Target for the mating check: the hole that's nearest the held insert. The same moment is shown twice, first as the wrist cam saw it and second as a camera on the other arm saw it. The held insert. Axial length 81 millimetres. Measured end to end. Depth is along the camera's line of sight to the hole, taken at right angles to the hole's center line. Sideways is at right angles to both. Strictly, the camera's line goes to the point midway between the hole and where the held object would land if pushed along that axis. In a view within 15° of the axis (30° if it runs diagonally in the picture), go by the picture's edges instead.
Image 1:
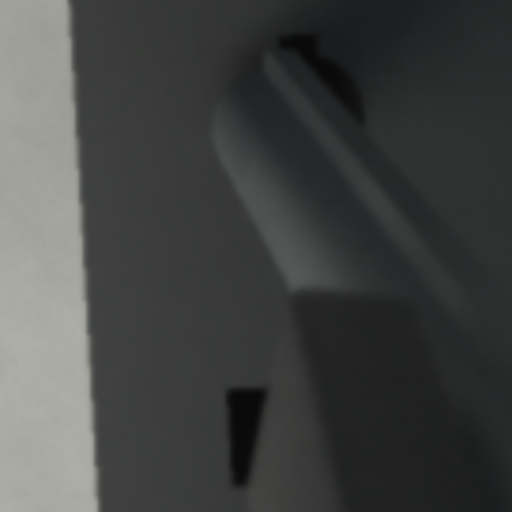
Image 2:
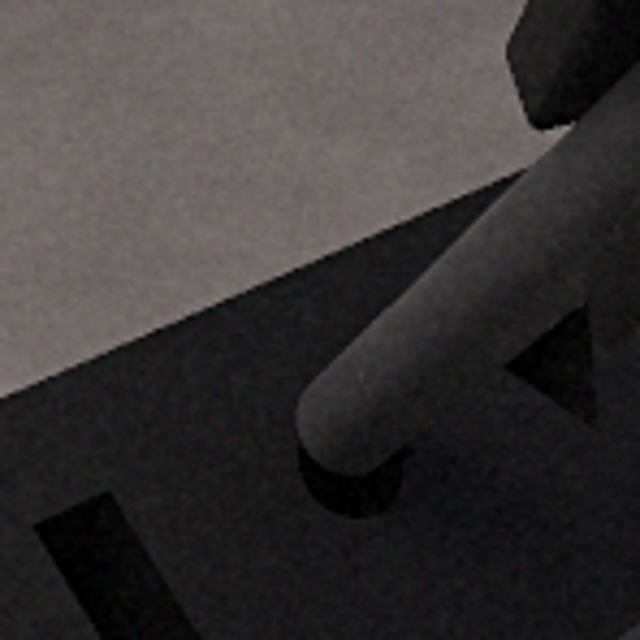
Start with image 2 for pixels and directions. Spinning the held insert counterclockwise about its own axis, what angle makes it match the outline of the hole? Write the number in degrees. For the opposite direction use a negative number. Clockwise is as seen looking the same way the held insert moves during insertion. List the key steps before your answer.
Across its tip, its midline runs from x=328, y=376 to x=360, y=474
Matched to the hole, that would run from x=319, y=379 to x=369, y=471
So it's rolled about 12° clockwise
So: 12
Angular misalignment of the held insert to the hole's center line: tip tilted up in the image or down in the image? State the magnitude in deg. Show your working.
Tip at x=344, y=425
50 mm back along its center line: x=569, y=225
If it were straight, that would be at x=540, y=170
The difference has a component of 46.9 px down in the image
At about 11.38 px/mm, that's 46.9 / 11.38 = 4.1 mm
Its rear end leans asin(4.1 / 50) = 5° that way, so its tip points up in the image
So: Up, 5 deg
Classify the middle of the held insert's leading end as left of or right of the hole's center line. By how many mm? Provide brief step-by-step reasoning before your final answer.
Tip at x=344, y=425, hole at x=351, y=466
Gap along the axis ≈ 3.3 mm
Pushed straight in, it lands at x=335, y=437
Its miss has a component of 16.6 px left
Scale that way ≈ 9.13 px/mm
Offset = 16.6 / 9.13 = 1.8 mm
So: Left, 1.8 mm
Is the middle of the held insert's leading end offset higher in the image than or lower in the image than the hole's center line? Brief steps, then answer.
Tip at x=344, y=425, hole at x=351, y=466
Gap along the axis ≈ 3.3 mm
Pushed straight in, it lands at x=335, y=437
Its miss has a component of 25.7 px up in the image
Scale that way ≈ 8.86 px/mm
Offset = 25.7 / 8.86 = 2.9 mm
So: Higher
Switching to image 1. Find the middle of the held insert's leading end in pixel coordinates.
x=269, y=126
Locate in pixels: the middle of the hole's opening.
x=302, y=115
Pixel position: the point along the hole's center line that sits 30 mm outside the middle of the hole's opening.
x=353, y=234
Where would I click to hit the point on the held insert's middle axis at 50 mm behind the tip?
x=440, y=376
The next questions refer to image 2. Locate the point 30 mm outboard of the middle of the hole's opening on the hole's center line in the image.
x=455, y=338
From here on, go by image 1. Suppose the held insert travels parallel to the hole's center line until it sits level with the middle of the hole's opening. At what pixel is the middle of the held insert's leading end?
x=266, y=116
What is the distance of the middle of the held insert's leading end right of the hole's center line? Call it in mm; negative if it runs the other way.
-3.2
